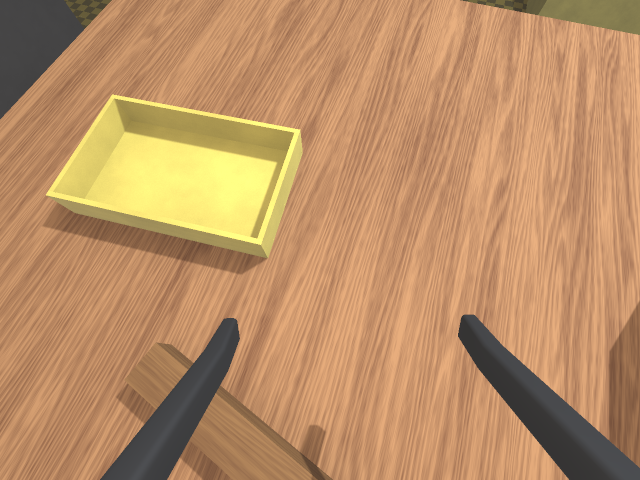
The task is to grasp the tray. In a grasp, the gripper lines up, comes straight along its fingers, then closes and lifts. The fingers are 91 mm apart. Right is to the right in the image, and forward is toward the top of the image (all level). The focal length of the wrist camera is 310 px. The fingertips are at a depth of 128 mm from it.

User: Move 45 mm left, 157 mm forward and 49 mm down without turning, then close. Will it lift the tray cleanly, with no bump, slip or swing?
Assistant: No.

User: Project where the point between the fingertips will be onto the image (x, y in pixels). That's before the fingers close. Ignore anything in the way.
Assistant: (276, 119)

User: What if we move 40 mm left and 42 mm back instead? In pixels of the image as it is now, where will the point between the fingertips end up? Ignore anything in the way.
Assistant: (241, 447)

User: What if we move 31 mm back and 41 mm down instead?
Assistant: (345, 402)

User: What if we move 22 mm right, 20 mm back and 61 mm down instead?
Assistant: (381, 376)

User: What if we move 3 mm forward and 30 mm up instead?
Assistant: (354, 307)
